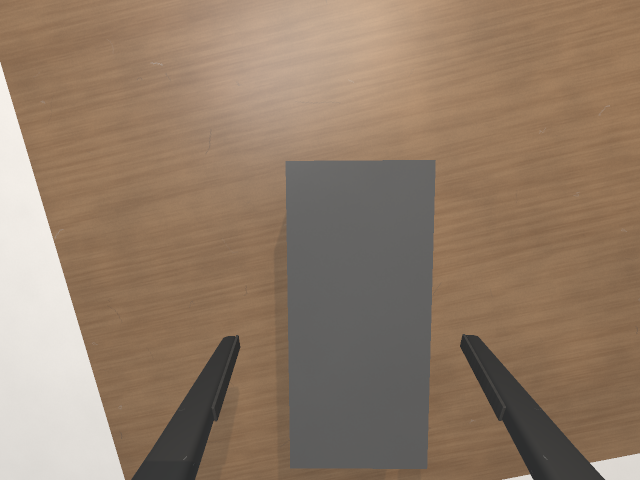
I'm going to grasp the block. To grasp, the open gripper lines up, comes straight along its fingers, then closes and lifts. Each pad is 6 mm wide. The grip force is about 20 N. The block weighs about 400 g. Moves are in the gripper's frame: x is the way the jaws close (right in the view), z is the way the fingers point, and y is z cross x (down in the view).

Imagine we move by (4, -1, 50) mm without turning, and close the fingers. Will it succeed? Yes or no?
Yes
